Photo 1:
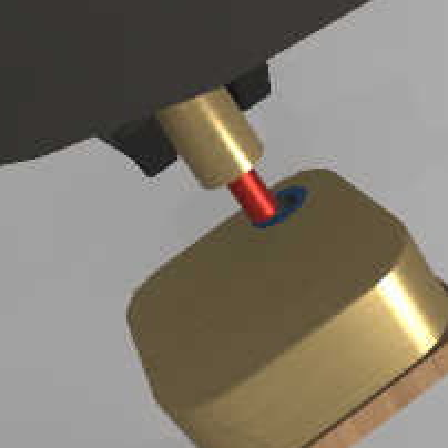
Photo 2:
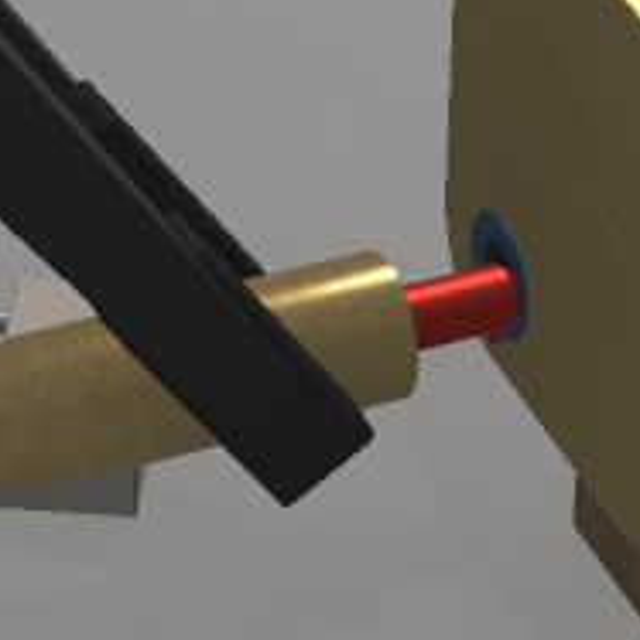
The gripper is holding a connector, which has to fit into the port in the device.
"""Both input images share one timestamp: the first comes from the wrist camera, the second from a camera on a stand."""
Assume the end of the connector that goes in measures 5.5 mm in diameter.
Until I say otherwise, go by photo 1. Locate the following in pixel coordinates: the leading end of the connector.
(266,215)
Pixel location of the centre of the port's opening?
(279,206)
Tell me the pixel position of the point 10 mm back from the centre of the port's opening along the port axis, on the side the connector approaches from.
(248,161)
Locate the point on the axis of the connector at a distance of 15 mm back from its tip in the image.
(219,147)
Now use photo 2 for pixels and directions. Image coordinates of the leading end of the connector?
(511,293)
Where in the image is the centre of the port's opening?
(499,275)
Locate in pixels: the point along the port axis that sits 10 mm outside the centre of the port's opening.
(387,303)
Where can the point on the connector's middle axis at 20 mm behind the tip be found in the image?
(283,350)
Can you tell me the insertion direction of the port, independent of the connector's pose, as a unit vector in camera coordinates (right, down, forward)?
[0.92, -0.23, 0.32]
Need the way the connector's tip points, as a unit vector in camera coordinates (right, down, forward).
[0.92, -0.23, 0.32]
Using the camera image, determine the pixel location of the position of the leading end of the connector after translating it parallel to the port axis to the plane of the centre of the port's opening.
(513,293)
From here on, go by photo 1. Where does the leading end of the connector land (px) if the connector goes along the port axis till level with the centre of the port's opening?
(267,215)
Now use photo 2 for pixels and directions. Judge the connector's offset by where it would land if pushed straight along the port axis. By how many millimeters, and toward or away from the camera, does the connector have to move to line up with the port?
2.0 mm away from the camera.
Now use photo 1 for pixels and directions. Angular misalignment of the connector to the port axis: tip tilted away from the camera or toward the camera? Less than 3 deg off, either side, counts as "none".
none
